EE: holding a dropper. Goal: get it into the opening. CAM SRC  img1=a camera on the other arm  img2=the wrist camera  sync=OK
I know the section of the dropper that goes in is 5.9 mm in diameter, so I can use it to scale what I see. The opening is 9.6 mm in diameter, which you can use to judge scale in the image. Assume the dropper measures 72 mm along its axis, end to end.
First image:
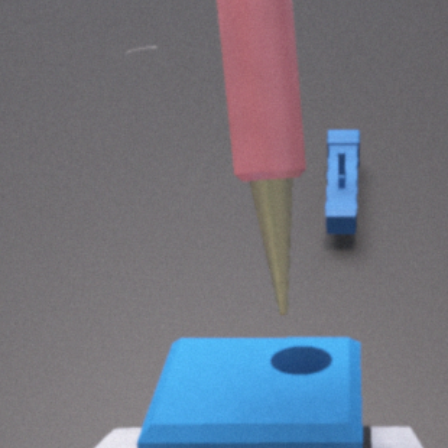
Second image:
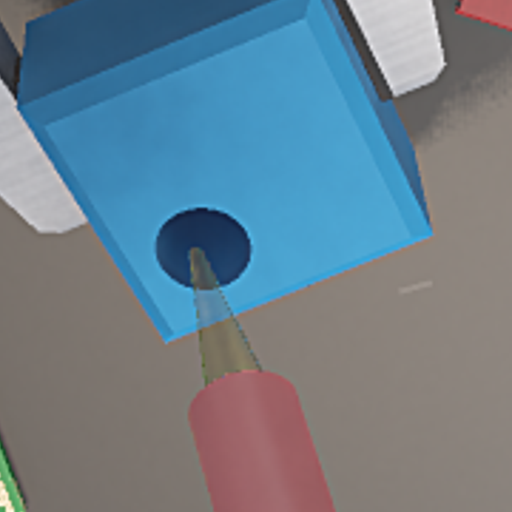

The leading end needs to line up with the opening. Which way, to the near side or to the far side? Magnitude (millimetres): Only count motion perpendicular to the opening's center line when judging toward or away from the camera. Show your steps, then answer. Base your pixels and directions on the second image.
The second image: leading end at x=195, y=251, opening at x=203, y=249
The first image: leading end at x=283, y=314, opening at x=301, y=360
Let g be the gap along the axis, d the offset away from the second image's camera, and s the offset to the right in the second image
s ≈ -0.8 mm
In the second image it looks 0.2 mm out along the axis: 0.52 g + 0.86 d = 0.2
In the first image it looks 6.6 mm out along the axis: 0.88 g + 0.41 d + 0.23 s = 6.6
Solving: g = 10.6 mm, d = -6.2 mm
So: far side, 6.2 mm

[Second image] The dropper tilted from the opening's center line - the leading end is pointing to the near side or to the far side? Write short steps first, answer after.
Leading end at x=195, y=251
20 mm back along its center line: x=243, y=410
If it were straight, that would be at x=199, y=373
The difference has a component of 43.2 px to the far side
At about 9.33 px/mm, that's 43.2 / 9.33 = 4.6 mm
Its rear end leans asin(4.6 / 20) = 13° that way, so its leading end points to the near side
So: near side

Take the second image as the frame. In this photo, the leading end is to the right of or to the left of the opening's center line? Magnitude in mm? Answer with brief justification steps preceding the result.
Leading end at x=195, y=251, opening at x=203, y=249
Gap along the axis ≈ 10.6 mm
Pushed straight in, it lands at x=193, y=195
Its miss has a component of 8.0 px left
Scale that way ≈ 10.22 px/mm
Offset = 8.0 / 10.22 = 0.8 mm
So: left, 0.8 mm

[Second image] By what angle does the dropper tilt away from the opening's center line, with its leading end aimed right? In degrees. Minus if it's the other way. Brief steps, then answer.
Leading end at x=195, y=251
20 mm back along its center line: x=243, y=410
If it were straight, that would be at x=199, y=373
The difference has a component of 43.4 px right
At about 11.64 px/mm, that's 43.4 / 11.64 = 3.7 mm
Its rear end leans asin(3.7 / 20) = 11° that way, so its leading end points left
So: -11

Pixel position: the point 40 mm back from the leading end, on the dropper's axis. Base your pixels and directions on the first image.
x=256, y=15

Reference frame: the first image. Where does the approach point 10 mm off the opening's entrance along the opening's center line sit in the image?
x=299, y=300

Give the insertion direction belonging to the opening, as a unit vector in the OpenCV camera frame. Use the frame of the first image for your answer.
[0.00, 0.86, 0.50]

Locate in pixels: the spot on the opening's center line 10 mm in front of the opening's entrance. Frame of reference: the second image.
x=205, y=303

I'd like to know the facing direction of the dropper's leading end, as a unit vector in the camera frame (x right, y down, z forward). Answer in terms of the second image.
[-0.33, -0.79, 0.51]

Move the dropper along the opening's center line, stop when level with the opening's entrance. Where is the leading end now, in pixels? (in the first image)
x=286, y=379

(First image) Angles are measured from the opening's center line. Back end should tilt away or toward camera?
toward

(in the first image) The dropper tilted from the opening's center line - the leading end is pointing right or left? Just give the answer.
right

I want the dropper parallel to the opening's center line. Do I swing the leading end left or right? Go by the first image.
left
